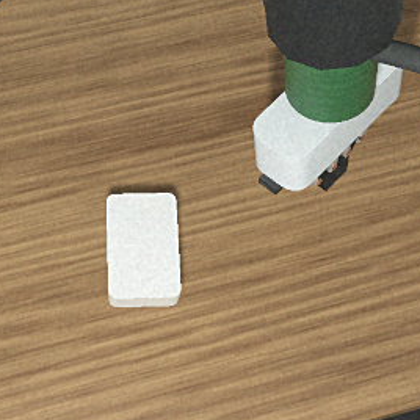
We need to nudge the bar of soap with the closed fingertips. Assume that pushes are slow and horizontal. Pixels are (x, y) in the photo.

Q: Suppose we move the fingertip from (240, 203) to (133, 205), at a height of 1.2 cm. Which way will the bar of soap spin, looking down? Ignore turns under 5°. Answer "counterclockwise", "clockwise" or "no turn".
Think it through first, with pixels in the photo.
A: In the photo, it goes mostly left.
The center of mass is at (142, 249).
The push's line passes above the center of mass.
Pushing left, above the center of mass, turns it counterclockwise.
Answer: counterclockwise
